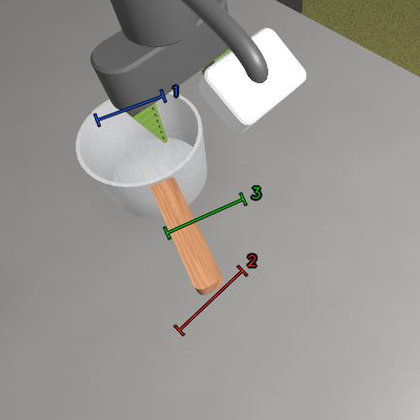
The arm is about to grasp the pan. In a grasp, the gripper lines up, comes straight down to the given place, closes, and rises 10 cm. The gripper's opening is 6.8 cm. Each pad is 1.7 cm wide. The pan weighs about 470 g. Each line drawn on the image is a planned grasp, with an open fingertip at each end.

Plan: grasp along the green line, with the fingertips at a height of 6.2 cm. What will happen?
It swings in the fingers, since they grip too far from its center of mass.
